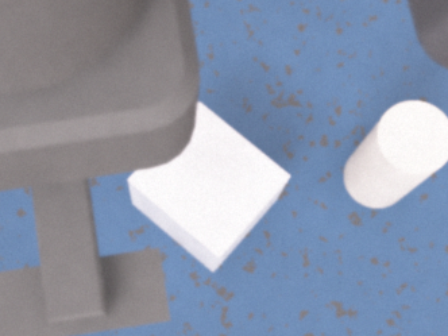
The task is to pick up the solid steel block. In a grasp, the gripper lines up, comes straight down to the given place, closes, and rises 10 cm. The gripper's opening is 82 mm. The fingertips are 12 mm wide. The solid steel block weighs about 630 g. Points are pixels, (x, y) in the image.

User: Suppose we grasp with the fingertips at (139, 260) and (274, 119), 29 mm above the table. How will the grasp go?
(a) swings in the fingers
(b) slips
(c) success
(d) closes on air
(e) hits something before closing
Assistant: c
